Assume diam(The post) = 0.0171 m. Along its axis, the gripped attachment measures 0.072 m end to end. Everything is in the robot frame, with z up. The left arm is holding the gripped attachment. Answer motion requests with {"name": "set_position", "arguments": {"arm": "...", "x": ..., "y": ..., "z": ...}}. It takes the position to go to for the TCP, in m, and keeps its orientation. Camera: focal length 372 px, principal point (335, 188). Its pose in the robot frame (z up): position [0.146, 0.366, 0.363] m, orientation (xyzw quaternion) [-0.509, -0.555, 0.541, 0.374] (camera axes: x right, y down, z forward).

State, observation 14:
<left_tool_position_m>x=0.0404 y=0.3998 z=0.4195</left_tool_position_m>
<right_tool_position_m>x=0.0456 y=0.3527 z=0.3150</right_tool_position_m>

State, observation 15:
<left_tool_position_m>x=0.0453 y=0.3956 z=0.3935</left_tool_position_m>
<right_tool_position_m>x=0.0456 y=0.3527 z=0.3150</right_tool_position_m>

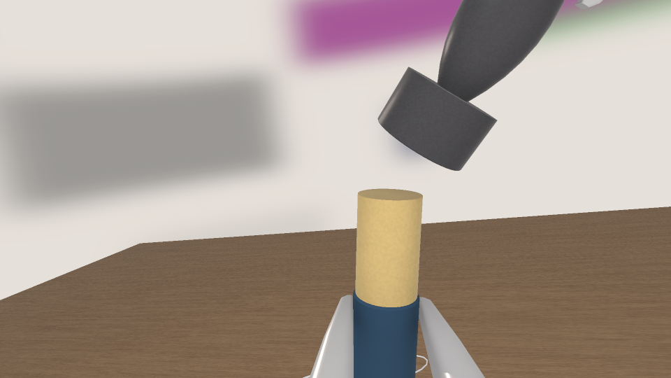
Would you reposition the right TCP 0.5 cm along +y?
{"name": "set_position", "arguments": {"arm": "right", "x": 0.0456, "y": 0.3577, "z": 0.3150}}
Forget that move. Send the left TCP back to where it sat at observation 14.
{"name": "set_position", "arguments": {"arm": "left", "x": 0.0404, "y": 0.3998, "z": 0.4195}}
